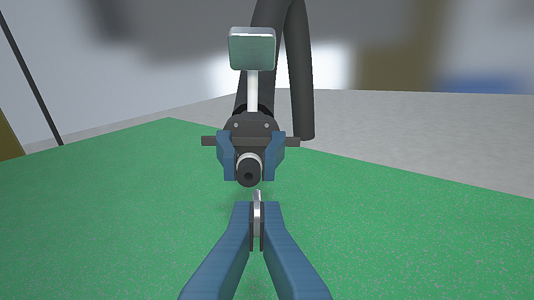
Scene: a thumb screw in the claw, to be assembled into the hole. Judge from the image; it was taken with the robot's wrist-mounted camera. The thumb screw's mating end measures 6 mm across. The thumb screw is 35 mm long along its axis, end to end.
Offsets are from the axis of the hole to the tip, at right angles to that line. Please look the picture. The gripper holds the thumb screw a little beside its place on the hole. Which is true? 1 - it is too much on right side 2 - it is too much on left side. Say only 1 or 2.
1
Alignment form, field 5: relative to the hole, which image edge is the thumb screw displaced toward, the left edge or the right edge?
Right edge
